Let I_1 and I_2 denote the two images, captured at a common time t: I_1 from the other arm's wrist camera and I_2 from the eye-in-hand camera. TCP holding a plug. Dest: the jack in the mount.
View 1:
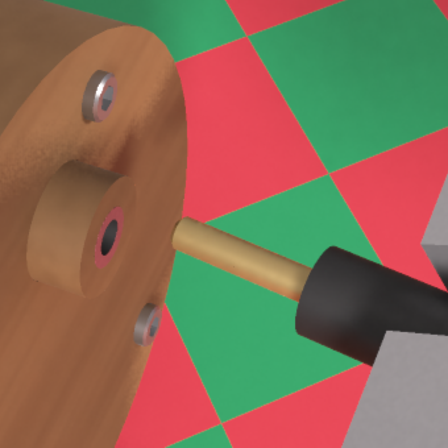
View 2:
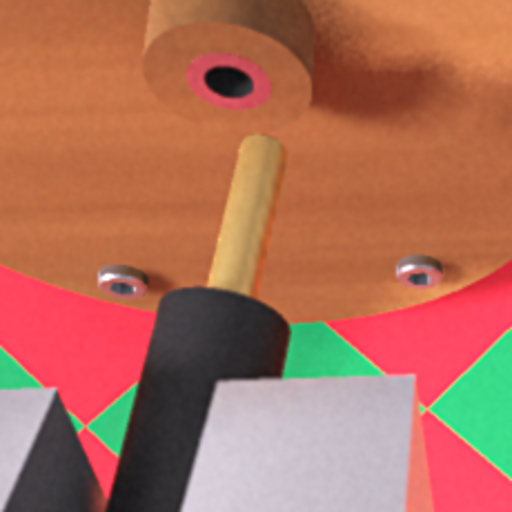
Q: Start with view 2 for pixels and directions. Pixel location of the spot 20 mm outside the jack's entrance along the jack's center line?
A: (212, 273)

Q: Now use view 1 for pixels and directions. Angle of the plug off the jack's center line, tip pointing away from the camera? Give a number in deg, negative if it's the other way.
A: 4.9

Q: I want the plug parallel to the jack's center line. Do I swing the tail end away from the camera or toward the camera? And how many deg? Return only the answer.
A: 4.9° away

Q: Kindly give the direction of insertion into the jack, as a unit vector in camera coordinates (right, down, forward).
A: [-0.92, -0.25, 0.31]

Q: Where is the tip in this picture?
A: (176, 230)

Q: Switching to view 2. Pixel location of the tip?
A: (266, 144)

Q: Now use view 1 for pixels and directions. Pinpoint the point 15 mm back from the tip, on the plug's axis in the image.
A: (293, 280)

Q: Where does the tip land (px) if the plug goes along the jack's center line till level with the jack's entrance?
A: (122, 213)

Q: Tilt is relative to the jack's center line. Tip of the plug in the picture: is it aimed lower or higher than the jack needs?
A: higher

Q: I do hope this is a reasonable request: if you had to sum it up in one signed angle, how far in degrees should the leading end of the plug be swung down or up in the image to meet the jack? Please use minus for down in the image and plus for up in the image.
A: -5.1°

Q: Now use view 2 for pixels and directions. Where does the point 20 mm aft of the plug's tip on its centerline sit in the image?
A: (220, 342)

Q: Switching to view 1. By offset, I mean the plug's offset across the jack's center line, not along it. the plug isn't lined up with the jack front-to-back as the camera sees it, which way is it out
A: back, away from the camera

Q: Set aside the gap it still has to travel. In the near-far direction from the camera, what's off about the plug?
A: It's too far from the camera.

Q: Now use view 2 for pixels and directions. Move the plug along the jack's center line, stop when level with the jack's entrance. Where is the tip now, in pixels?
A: (270, 82)

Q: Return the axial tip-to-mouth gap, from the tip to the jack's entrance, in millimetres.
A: 7

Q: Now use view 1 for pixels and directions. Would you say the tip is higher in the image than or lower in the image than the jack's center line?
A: Higher

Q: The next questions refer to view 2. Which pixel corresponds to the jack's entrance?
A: (229, 82)

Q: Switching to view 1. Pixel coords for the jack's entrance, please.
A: (109, 237)

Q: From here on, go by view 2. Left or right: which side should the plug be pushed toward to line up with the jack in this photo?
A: left

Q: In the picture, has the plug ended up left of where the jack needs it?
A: No

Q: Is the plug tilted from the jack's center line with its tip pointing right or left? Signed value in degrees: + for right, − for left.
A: 7.0

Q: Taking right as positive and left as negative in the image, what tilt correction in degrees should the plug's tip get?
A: -7.0°
